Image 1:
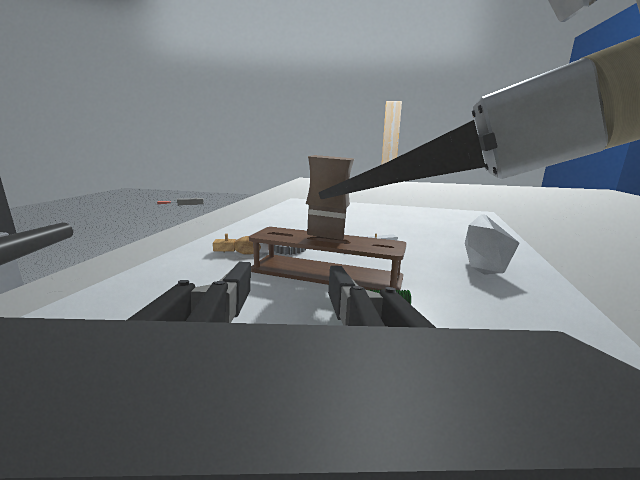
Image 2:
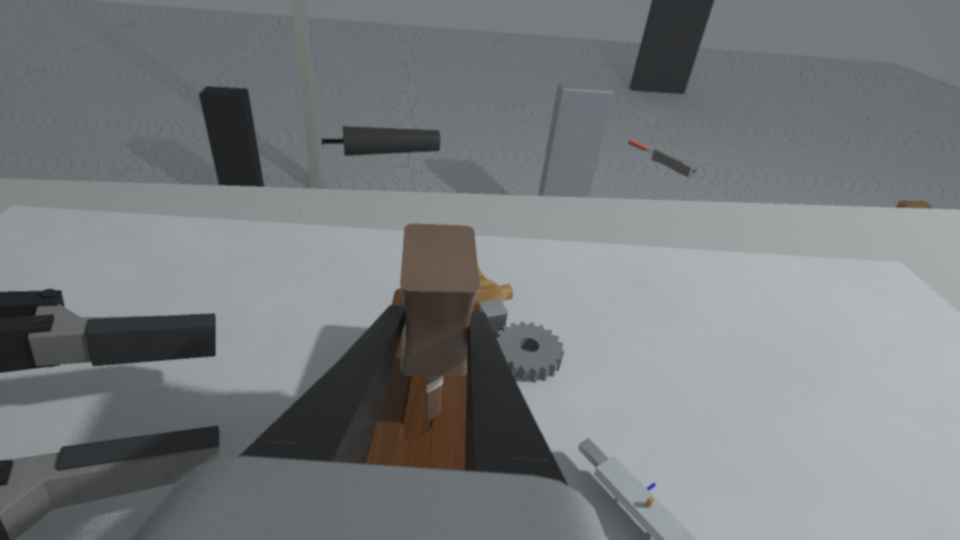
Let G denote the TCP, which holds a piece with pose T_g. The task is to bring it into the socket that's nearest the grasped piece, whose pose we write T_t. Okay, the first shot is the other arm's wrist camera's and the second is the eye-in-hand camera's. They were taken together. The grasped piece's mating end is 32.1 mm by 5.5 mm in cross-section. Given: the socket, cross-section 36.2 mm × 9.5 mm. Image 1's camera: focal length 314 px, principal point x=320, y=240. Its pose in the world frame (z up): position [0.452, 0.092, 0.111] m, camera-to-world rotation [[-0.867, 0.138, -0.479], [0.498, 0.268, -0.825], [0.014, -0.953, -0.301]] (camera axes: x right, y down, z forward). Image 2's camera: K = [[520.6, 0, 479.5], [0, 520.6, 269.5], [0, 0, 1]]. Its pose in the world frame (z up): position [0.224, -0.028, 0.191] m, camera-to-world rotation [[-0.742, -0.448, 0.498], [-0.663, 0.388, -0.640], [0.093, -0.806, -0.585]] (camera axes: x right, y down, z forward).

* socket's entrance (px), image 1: x=329, y=239
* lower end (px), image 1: x=325, y=236
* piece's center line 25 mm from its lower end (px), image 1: x=327, y=208
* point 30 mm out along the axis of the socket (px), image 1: x=330, y=204
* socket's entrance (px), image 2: x=419, y=398
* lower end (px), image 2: x=432, y=388
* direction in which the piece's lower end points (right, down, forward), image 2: [-0.09, 0.77, 0.63]
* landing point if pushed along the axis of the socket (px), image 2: x=432, y=390
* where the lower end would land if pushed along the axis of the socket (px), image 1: x=325, y=237

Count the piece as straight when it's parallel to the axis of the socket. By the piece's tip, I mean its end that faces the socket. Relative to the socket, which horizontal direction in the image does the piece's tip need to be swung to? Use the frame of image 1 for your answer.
Right

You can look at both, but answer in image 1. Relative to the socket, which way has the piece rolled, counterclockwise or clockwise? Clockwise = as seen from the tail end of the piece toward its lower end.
counterclockwise

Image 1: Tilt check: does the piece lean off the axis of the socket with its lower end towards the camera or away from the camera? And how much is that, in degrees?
away, 1 degree

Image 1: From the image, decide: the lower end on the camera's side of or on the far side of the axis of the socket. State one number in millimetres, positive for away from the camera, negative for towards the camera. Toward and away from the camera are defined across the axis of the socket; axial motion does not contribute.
5.7
